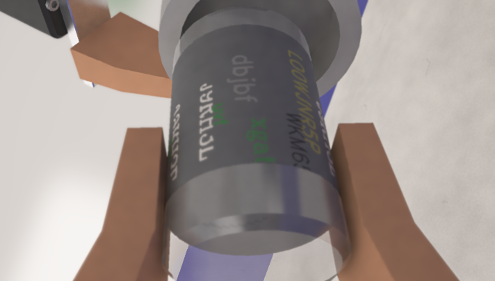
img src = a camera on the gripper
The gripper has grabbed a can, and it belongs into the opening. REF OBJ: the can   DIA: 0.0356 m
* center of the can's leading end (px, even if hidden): (241, 60)
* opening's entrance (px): (259, 48)
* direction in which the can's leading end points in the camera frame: [-0.03, -0.80, 0.60]
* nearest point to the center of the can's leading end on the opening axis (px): (259, 51)
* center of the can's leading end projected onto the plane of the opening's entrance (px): (240, 57)
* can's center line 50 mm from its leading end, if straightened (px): (253, 225)
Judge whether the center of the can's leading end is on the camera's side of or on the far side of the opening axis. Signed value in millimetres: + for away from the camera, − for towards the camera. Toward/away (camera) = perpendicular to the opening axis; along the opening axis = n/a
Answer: 2
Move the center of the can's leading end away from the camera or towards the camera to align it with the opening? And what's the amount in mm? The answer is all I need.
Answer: towards, 2 mm
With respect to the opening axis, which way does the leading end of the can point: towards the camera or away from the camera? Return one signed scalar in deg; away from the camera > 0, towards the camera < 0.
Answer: 0.0
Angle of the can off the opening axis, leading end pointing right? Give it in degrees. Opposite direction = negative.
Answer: 0.0
